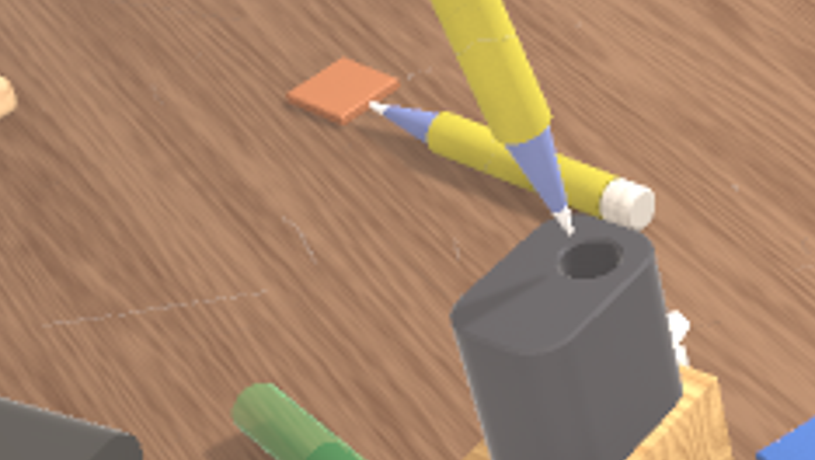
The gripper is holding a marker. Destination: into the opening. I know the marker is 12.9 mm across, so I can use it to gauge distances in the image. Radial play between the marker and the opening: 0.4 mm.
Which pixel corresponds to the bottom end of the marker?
x=570, y=232

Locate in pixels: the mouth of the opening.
x=589, y=257

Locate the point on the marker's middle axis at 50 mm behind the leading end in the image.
x=488, y=50

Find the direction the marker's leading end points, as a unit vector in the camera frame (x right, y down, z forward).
[0.22, 0.69, 0.69]

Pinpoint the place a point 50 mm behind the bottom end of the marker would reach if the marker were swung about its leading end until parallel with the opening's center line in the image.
x=524, y=39

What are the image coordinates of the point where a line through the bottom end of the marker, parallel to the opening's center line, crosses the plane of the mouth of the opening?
x=577, y=260

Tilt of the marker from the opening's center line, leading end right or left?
right

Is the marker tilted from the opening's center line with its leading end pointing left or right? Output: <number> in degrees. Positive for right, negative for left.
9

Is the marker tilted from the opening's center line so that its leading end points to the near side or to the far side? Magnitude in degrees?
far side, 1°
